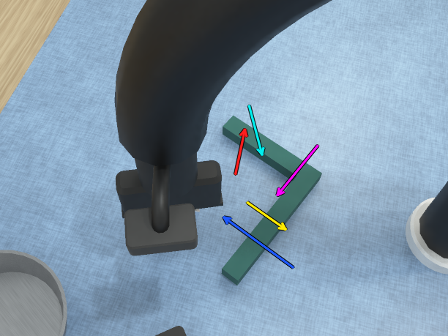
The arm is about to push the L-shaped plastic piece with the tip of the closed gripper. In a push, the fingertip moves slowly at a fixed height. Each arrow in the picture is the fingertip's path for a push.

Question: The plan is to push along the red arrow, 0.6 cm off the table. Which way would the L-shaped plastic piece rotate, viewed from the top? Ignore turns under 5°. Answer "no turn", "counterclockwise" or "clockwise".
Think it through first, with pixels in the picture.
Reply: The push goes from (235, 174) to (244, 129).
In the picture, it goes mostly up.
The center of mass is at (269, 190).
The push's line passes left of the center of mass.
Pushing up, left of the center of mass, turns it clockwise.
Answer: clockwise
